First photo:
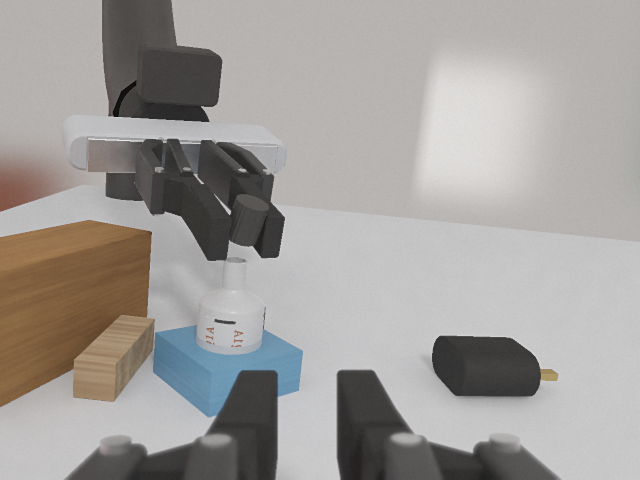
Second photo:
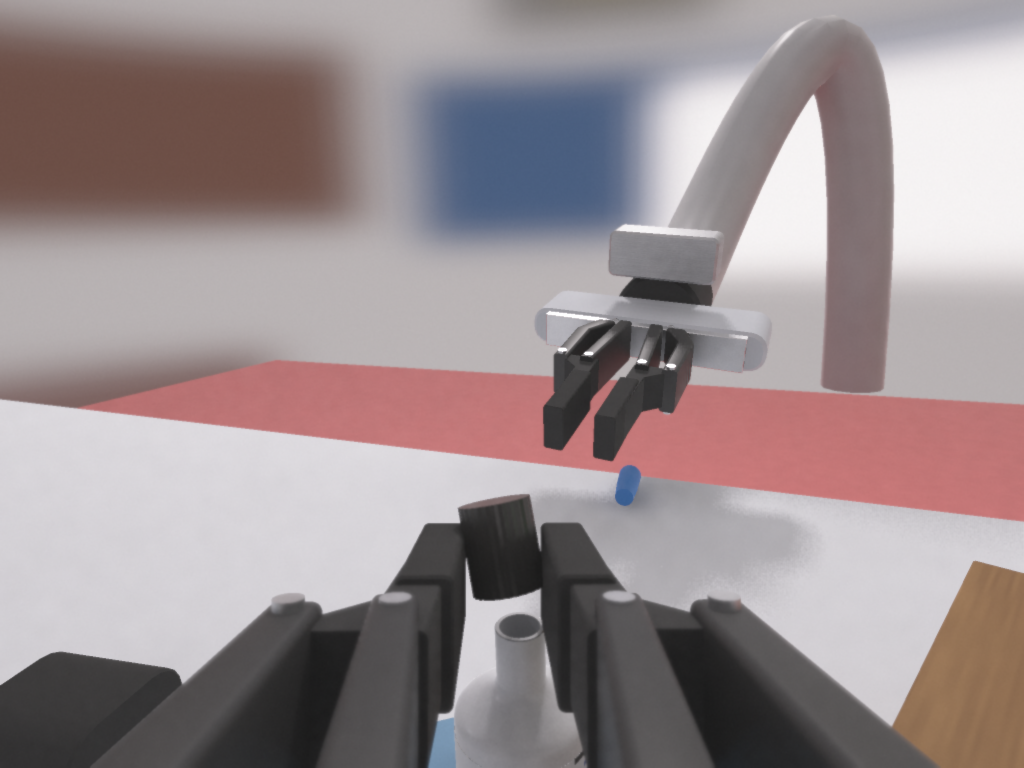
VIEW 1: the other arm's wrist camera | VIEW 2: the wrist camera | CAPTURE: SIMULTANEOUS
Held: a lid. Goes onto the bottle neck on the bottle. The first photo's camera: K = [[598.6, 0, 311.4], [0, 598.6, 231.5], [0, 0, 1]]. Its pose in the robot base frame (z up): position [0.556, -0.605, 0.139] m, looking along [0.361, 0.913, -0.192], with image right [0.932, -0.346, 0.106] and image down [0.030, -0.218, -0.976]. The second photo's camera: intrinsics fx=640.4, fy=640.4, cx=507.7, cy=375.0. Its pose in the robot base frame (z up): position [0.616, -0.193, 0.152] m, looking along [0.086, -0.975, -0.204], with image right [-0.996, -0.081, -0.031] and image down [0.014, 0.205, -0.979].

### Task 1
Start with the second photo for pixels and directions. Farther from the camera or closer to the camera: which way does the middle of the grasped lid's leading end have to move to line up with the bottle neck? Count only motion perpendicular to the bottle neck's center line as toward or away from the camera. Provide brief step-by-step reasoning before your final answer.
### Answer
The second photo: lower end at (509, 589), bottle neck at (519, 625)
The first photo: lower end at (239, 237), bottle neck at (235, 260)
Let g be the gap along the axis, d the offset away from the second photo's camera, and s the offset to the right in the second photo
s ≈ -2.1 mm
In the second photo it looks 7.6 mm out along the axis: 0.84 g + 0.55 d = 7.6
In the first photo it looks 11.2 mm out along the axis: 0.97 g - 0.24 d - 0.08 s = 11.2
Solving: g = 10.7 mm, d = -2.6 mm
Final answer: Farther
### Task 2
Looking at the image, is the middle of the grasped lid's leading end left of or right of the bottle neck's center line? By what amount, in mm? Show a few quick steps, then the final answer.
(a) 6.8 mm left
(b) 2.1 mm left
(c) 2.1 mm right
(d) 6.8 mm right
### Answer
Lower end at (509, 589), bottle neck at (519, 625)
Gap along the axis ≈ 10.8 mm
Pushed straight on, it lands at (510, 632)
Its miss has a component of 9.0 px left
Scale that way ≈ 4.33 px/mm
Offset = 9.0 / 4.33 = 2.1 mm
Final answer: b
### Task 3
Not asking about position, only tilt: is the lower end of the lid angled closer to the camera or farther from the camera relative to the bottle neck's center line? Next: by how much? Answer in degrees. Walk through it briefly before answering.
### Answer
If it were straight, the lid would be seen about 60° from end-on
It's seen about 77° from end-on
Its back end leans 77 - 60 = 17° farther from the camera, so its lower end points closer to the camera
Final answer: Closer, 17°
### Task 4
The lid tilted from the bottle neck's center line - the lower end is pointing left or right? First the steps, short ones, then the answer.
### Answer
Lower end at (509, 589)
10 mm back along its center line: (501, 545)
If it were straight, that would be at (508, 548)
The difference has a component of 6.6 px left
At about 4.45 px/mm, that's 6.6 / 4.45 = 1.5 mm
Its back end leans asin(1.5 / 10) = 9° that way, so its lower end points right
Final answer: Right
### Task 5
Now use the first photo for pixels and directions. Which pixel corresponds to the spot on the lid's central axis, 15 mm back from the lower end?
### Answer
(249, 211)
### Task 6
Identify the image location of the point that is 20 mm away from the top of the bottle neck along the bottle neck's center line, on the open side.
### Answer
(239, 220)
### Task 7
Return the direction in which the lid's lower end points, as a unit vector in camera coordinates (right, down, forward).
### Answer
[-0.36, 0.85, 0.37]
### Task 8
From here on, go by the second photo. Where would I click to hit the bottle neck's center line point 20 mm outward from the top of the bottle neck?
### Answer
(517, 546)
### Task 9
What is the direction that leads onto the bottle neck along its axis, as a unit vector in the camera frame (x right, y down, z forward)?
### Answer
[0.03, 0.98, 0.20]
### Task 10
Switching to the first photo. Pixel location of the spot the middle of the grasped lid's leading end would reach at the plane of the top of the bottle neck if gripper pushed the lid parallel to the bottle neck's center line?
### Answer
(238, 258)
